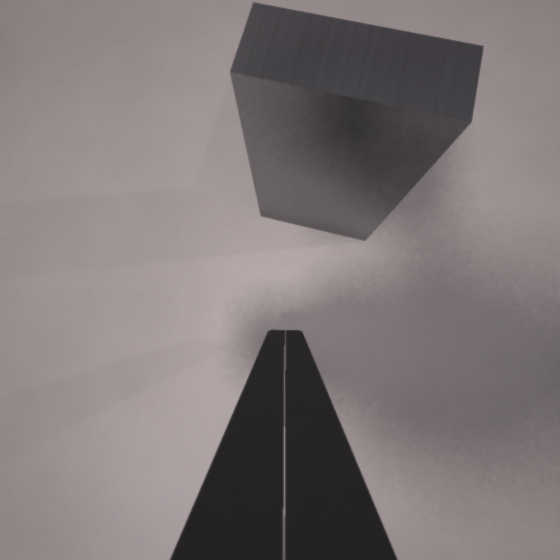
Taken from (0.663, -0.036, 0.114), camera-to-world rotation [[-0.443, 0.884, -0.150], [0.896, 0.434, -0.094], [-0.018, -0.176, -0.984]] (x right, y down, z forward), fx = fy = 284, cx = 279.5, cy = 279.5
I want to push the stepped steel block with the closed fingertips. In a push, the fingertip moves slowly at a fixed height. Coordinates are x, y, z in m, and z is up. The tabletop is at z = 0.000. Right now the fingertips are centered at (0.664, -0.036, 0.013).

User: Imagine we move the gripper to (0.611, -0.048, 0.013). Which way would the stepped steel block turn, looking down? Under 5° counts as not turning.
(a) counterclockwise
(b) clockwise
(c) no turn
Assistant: c

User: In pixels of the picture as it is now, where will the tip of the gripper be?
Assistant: (315, 192)

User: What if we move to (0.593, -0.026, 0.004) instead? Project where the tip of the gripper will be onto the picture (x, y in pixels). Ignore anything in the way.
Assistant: (380, 187)

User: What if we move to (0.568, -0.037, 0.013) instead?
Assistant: (386, 114)

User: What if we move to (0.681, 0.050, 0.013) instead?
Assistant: (507, 506)

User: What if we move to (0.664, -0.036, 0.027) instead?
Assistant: (285, 334)

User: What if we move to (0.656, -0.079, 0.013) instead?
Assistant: (188, 259)

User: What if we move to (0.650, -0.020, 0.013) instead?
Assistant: (342, 318)
